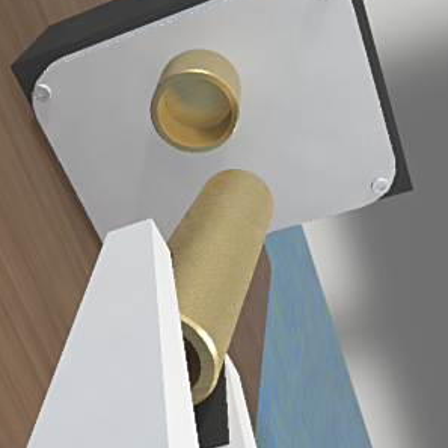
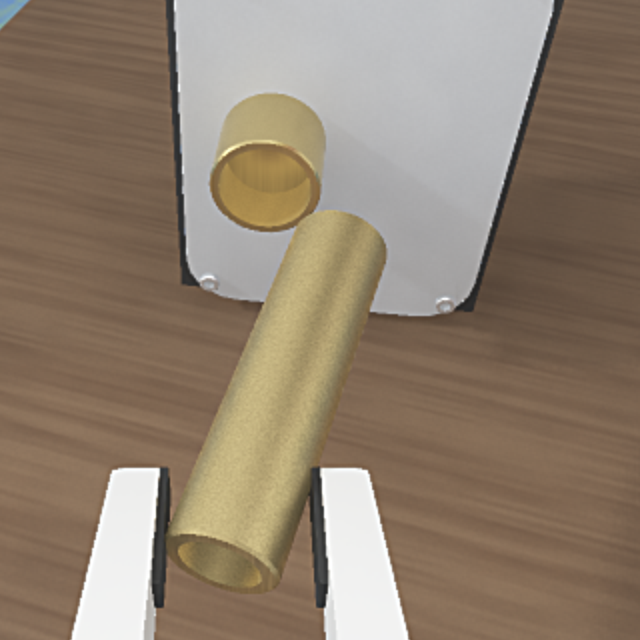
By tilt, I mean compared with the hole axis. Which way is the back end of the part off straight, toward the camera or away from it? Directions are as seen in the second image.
Away from the camera, by 5°.
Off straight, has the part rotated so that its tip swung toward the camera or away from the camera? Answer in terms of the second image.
Toward the camera
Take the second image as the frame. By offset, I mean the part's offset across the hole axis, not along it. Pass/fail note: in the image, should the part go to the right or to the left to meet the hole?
To the left
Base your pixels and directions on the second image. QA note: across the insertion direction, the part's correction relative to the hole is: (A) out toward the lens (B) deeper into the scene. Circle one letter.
B
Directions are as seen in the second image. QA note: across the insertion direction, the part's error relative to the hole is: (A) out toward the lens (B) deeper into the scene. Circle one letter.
A
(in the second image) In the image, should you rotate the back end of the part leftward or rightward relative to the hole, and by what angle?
Rightward, 11°
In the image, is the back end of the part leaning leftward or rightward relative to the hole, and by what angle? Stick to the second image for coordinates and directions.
Leftward, 11°
